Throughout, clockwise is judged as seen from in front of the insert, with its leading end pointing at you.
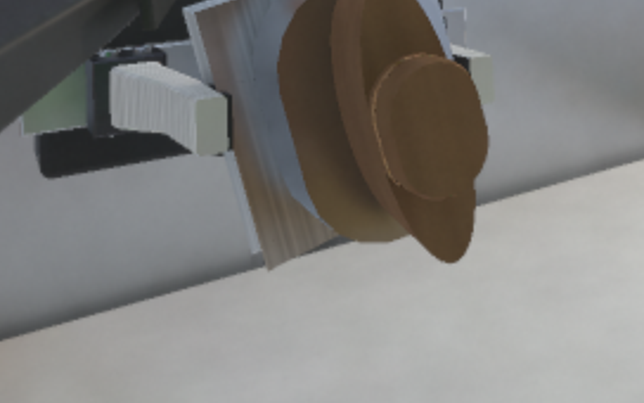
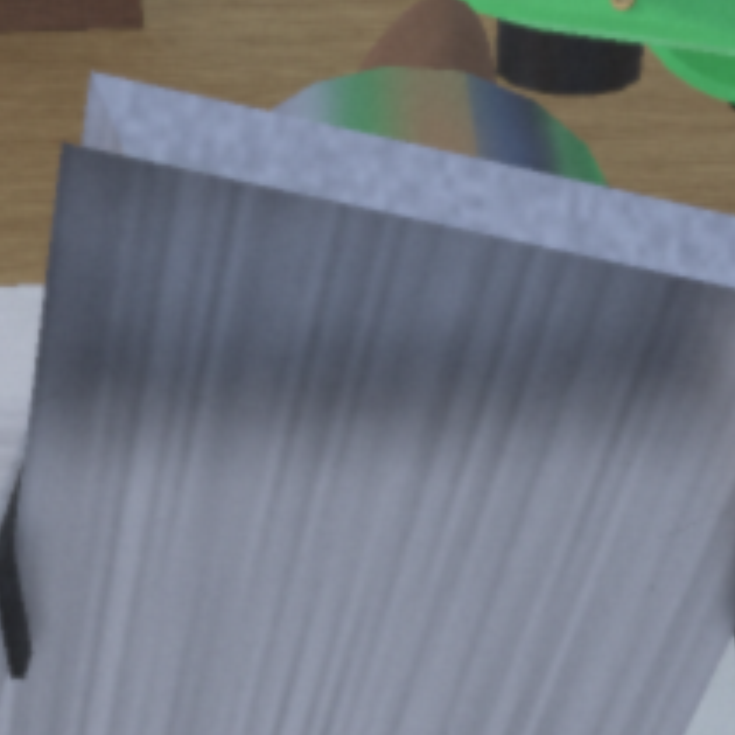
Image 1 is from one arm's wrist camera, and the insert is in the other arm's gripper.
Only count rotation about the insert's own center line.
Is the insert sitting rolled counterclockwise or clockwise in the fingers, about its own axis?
counterclockwise
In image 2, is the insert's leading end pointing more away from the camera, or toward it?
away
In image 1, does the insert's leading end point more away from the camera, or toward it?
toward
